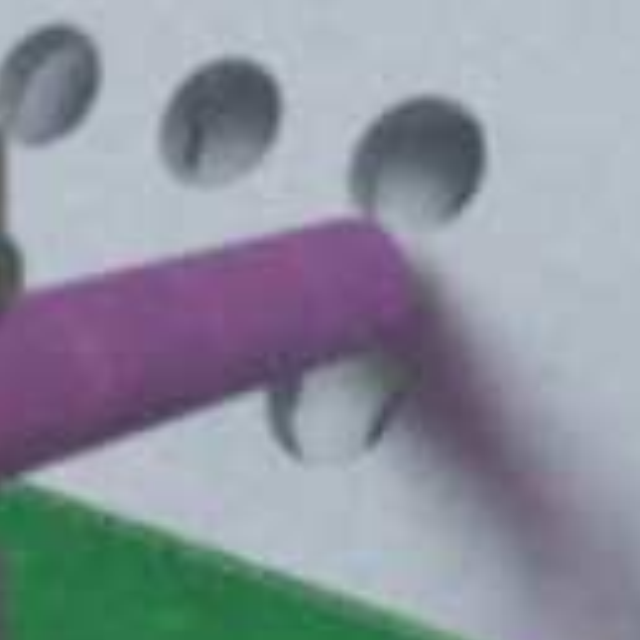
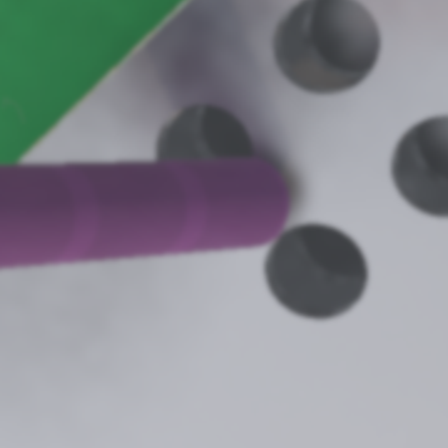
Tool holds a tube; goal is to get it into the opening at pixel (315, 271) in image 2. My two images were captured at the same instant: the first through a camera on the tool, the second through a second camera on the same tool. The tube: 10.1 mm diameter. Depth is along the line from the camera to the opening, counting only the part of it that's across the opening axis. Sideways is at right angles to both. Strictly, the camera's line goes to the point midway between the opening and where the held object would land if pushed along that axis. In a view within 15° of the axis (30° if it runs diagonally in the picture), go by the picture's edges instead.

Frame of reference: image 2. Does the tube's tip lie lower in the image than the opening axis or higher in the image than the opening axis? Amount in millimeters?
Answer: Higher, 7.4 mm
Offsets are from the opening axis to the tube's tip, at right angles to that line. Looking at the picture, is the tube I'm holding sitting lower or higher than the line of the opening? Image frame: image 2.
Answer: higher
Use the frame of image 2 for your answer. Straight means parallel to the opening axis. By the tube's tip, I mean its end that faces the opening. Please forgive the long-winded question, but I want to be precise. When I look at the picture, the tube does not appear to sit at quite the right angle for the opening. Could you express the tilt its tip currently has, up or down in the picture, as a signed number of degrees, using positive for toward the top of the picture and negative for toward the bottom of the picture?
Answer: -6°
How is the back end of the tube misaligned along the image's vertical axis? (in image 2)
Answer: Tilted up
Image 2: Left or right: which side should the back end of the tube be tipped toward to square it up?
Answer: Right
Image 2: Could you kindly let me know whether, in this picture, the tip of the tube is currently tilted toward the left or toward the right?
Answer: The tip is tilted toward the right.
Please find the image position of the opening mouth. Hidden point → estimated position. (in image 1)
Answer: (416, 165)
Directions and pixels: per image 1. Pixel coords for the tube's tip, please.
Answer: (348, 285)
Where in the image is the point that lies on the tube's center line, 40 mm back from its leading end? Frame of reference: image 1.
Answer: (97, 360)
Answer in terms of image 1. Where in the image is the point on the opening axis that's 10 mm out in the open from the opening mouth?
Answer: (354, 120)
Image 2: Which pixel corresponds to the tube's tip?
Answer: (250, 203)
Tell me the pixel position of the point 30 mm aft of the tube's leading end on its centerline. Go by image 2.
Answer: (67, 212)
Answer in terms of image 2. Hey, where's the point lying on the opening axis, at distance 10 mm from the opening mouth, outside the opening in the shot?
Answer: (297, 292)
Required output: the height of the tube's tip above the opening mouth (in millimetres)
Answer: 2.2 mm
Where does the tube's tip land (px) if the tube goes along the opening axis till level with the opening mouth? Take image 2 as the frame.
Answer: (254, 199)
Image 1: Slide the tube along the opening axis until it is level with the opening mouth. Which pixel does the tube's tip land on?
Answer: (361, 293)
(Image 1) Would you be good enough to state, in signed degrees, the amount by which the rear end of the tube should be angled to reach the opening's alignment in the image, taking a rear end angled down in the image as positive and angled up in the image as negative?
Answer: -16°
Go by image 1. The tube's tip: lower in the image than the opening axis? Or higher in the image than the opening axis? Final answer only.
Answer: Lower
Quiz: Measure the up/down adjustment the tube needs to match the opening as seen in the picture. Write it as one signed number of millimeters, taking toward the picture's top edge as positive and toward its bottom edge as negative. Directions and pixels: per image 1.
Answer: +10.0 mm
